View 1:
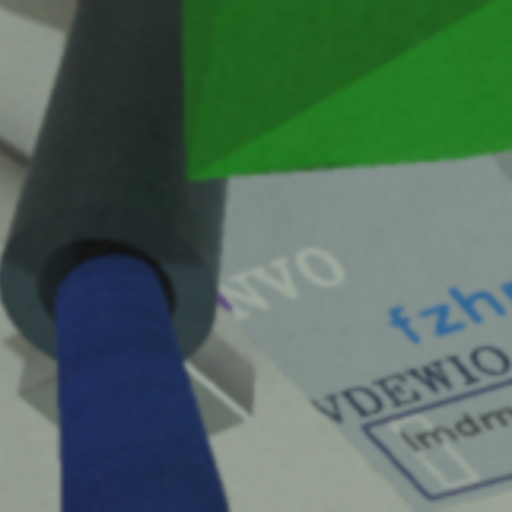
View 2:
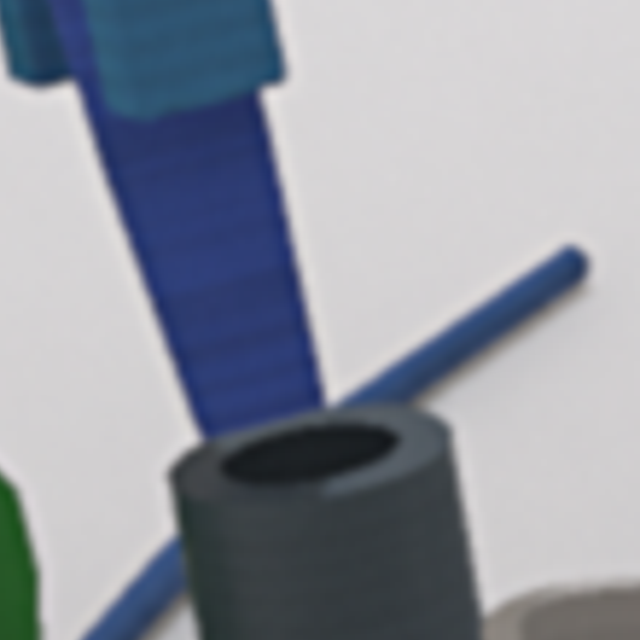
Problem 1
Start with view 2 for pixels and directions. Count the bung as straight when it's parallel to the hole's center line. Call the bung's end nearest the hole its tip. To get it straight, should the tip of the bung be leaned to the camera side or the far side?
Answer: Lean it 16° to the far side.
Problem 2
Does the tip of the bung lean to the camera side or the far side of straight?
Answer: It leans to the camera side, by 16°.
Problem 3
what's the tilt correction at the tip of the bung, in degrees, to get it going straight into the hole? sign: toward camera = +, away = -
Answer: -16°
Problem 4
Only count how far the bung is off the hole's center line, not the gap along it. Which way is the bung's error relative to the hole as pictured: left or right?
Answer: Left
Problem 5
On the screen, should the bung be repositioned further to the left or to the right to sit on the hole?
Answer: It should be repositioned further to the right.
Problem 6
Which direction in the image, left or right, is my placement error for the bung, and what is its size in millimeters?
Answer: Left, 3 mm
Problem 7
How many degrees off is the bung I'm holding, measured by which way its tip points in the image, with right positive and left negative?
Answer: 6°
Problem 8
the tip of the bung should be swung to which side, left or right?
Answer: left
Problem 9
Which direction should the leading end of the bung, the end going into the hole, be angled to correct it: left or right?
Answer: left
